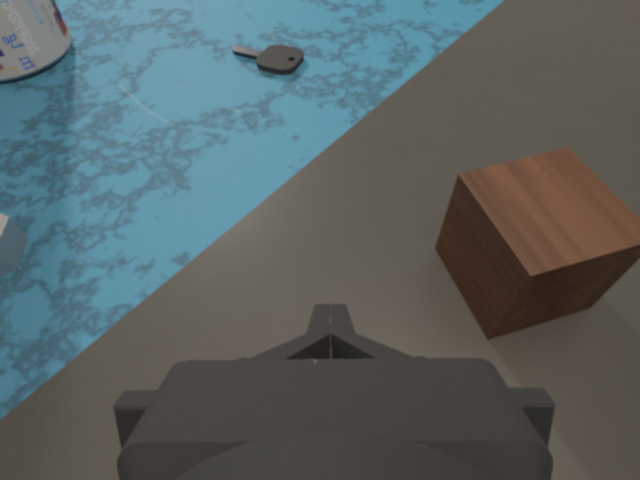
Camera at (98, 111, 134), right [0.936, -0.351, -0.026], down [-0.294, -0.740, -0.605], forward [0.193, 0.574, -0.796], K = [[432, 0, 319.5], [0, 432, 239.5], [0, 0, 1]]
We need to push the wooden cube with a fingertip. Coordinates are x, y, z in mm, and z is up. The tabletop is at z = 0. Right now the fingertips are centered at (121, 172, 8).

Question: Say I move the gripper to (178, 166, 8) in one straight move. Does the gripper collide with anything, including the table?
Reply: Yes

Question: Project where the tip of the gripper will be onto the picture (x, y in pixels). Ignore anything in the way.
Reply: (492, 276)
